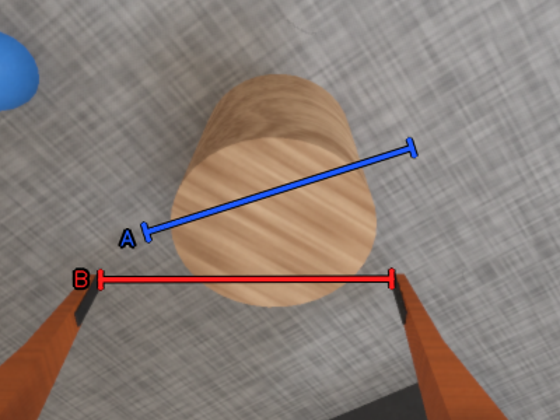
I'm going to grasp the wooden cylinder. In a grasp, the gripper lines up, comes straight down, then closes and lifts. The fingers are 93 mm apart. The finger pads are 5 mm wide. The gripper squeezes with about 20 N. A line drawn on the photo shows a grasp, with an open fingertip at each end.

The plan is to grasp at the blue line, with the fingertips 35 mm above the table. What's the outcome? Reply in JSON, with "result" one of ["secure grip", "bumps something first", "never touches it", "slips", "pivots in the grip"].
{"result": "secure grip"}
